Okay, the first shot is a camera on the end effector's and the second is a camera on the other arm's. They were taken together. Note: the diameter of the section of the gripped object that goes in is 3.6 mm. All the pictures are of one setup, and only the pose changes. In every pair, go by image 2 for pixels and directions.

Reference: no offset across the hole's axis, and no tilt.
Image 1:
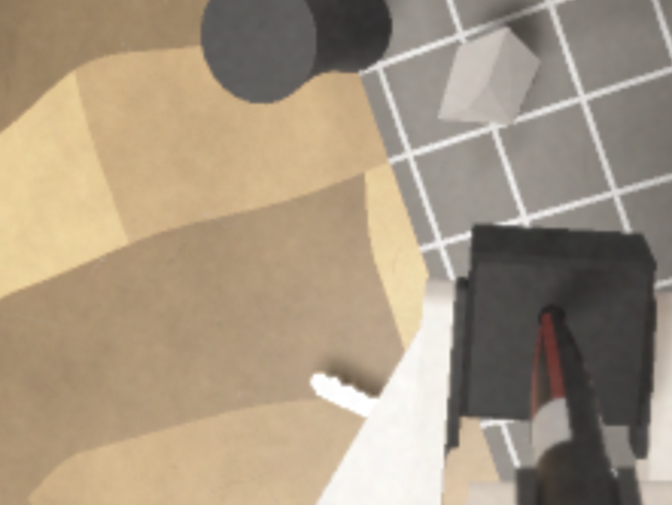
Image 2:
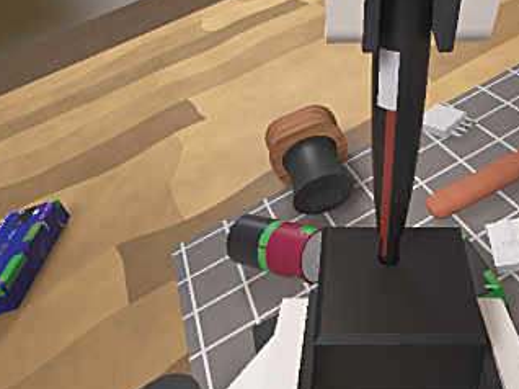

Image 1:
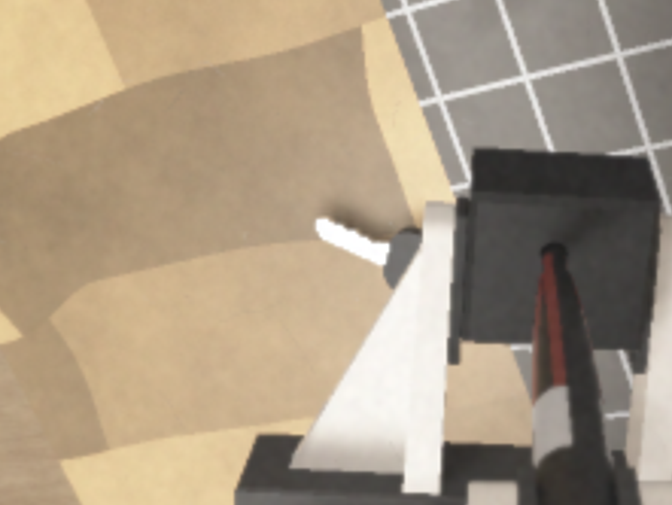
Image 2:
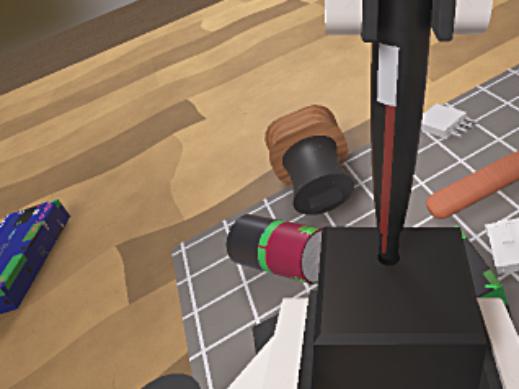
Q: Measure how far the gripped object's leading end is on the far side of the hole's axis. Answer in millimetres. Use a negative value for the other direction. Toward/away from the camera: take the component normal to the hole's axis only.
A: 0
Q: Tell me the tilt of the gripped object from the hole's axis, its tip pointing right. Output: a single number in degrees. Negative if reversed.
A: 0.1
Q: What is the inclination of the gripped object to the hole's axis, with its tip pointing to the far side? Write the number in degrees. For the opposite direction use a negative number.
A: 0.0

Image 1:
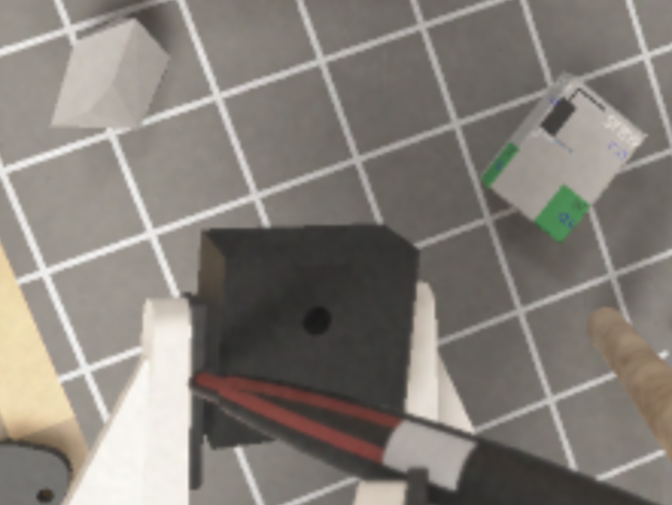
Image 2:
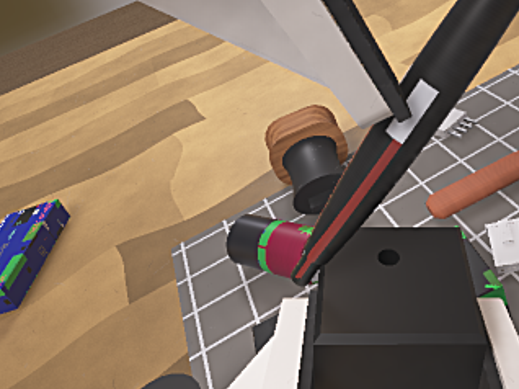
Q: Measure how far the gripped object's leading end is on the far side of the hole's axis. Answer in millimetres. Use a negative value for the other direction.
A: -6
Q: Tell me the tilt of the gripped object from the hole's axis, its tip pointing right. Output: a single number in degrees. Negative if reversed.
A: -28.7
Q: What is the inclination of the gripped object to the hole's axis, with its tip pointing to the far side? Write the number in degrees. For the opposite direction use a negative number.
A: -3.1

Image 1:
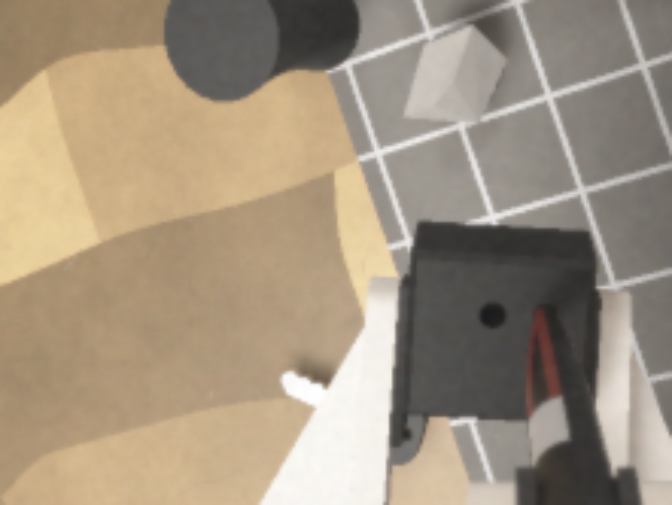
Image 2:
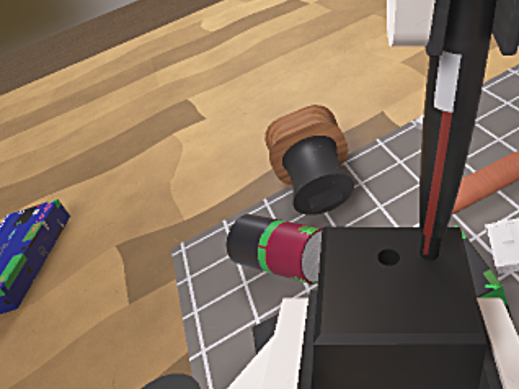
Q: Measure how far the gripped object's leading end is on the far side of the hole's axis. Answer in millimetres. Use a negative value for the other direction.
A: 2
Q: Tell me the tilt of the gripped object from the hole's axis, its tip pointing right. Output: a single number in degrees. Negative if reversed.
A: -1.5
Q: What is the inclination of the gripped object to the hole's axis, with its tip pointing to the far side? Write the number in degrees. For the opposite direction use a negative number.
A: 0.7

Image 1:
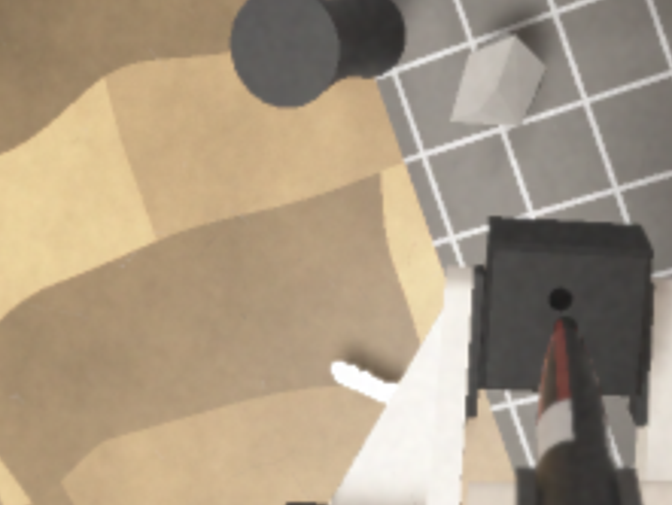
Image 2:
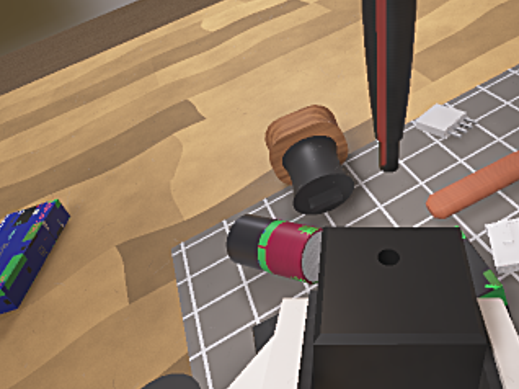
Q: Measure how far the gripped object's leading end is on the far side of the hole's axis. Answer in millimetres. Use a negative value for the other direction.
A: 3
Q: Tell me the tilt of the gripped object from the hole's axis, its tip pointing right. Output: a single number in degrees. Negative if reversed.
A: 2.5
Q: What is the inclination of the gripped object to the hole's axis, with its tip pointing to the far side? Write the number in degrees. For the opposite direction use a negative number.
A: -1.3
